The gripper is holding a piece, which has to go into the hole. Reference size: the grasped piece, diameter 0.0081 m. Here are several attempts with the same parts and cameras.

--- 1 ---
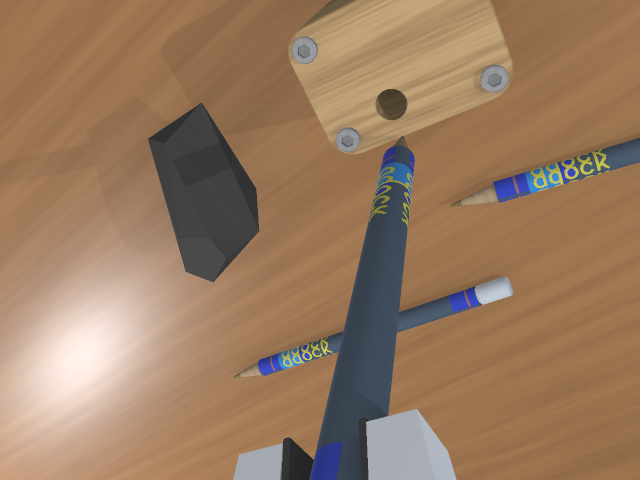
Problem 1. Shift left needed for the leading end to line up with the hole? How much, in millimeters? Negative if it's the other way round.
+4.8
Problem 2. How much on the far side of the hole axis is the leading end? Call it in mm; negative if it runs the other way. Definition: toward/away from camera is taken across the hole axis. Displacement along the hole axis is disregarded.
+8.0

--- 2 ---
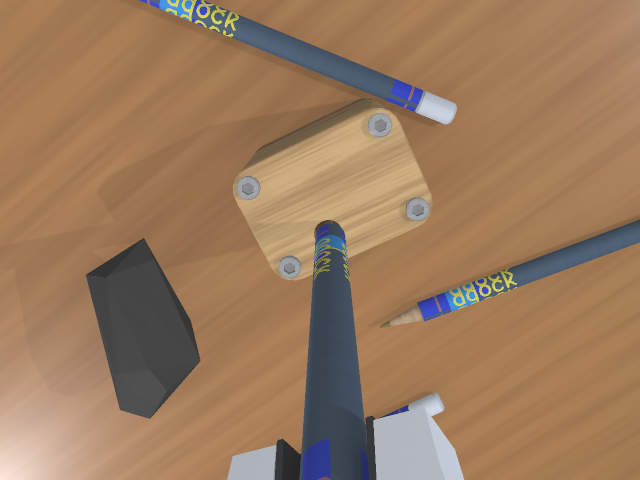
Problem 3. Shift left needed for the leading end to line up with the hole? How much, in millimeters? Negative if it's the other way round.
+0.6
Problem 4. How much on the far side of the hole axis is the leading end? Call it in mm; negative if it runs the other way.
-4.3

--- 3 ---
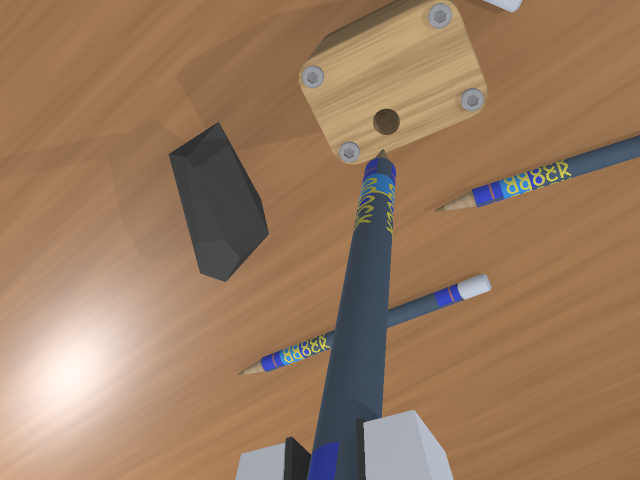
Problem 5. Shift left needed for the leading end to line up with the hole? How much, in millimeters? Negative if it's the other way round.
0.0
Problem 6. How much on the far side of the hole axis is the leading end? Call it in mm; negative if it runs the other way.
0.0

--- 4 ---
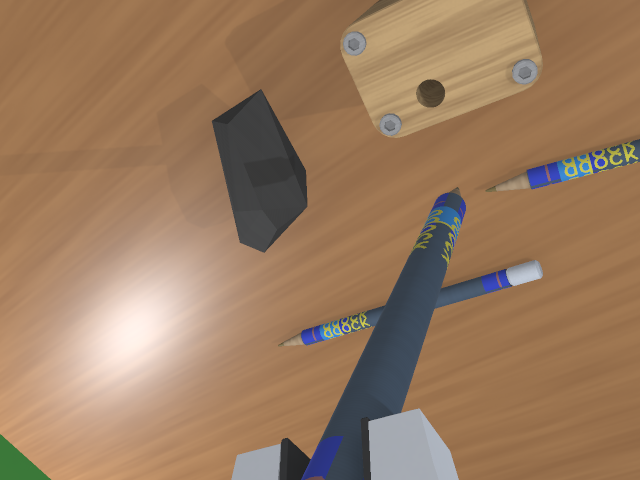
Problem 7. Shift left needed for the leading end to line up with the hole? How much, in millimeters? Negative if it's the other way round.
+14.1
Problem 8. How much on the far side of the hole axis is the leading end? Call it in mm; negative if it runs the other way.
+17.4

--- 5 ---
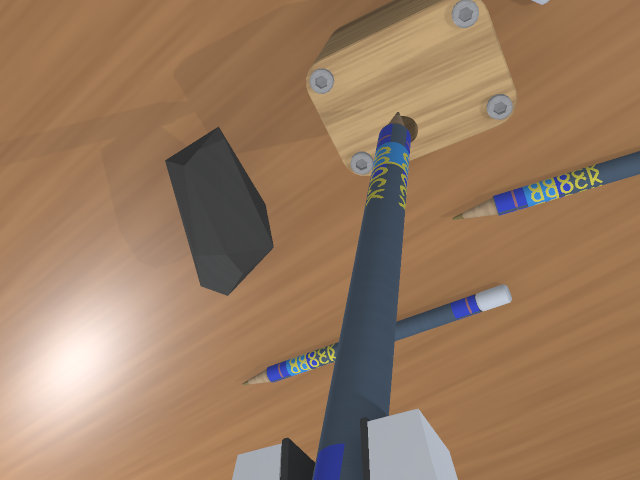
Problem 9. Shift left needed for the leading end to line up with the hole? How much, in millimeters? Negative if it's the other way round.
-1.8
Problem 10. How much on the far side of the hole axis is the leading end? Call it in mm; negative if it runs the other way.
-8.1

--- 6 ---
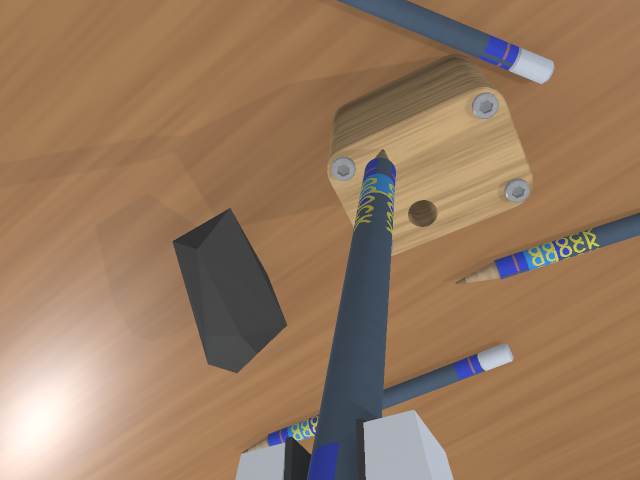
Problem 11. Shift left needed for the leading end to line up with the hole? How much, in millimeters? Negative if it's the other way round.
-7.8
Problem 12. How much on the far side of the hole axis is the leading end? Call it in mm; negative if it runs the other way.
-22.1
